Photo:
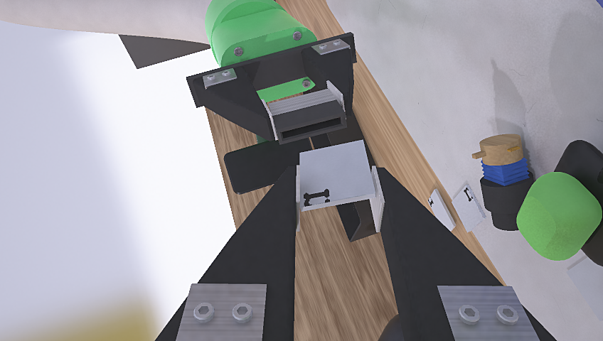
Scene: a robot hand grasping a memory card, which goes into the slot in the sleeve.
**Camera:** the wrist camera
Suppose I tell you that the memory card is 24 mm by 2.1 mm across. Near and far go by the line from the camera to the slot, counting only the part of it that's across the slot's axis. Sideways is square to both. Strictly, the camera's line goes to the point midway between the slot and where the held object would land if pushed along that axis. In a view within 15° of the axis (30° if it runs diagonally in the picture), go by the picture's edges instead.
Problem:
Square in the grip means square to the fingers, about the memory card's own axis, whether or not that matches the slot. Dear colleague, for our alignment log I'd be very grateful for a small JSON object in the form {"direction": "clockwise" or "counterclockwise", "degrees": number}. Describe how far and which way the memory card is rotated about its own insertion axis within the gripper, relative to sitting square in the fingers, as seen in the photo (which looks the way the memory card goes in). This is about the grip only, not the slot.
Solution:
{"direction": "counterclockwise", "degrees": 15}

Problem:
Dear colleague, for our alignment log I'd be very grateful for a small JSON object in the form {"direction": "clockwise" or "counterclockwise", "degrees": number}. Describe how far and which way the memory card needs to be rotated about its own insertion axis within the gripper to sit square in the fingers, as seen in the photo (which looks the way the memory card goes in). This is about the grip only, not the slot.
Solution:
{"direction": "clockwise", "degrees": 15}

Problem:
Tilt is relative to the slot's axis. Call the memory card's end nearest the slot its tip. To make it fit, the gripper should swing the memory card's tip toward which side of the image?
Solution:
Left

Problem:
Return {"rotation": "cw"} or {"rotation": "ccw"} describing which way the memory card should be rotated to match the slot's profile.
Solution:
{"rotation": "cw"}

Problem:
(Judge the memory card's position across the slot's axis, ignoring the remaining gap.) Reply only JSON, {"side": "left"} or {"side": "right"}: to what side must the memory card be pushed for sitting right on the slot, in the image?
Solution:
{"side": "left"}

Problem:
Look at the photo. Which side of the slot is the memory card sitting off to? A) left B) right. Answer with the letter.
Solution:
B

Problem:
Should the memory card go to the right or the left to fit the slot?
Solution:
It should go to the left.
